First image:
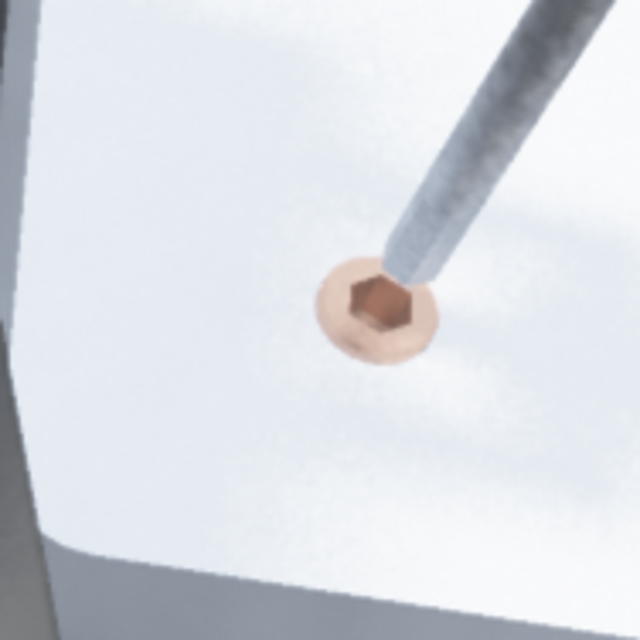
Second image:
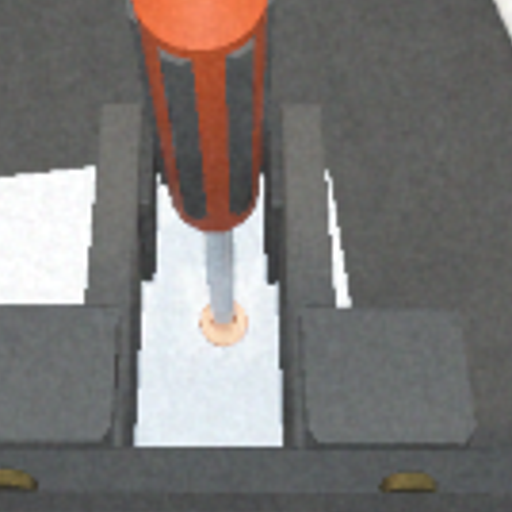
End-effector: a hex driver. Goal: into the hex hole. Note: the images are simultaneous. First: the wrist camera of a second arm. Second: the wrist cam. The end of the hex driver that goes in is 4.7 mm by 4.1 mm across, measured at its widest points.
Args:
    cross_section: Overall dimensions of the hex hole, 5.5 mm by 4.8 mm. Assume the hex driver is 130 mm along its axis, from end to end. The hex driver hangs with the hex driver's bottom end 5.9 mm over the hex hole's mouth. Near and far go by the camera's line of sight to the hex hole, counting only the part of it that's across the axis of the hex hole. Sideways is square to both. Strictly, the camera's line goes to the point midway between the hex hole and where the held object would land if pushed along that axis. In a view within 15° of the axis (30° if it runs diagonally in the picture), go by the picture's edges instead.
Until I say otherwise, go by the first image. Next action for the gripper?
Roll the hex driver 7.2 degrees anticlockwise, as seen from its tail end. Then slide it straight in.
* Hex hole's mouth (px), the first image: x=380, y=303
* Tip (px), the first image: x=408, y=264
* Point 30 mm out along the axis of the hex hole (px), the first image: x=516, y=85
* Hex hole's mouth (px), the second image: x=223, y=321
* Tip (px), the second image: x=223, y=313
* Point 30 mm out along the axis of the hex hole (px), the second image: x=226, y=284
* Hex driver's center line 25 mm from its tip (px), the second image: x=220, y=280
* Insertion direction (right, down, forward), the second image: [-0.01, 0.34, 0.94]
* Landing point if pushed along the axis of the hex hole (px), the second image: x=222, y=319
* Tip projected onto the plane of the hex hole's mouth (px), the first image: x=384, y=302
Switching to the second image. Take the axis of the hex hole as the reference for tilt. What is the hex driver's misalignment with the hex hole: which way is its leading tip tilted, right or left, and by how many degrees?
Right, 1.6 degrees
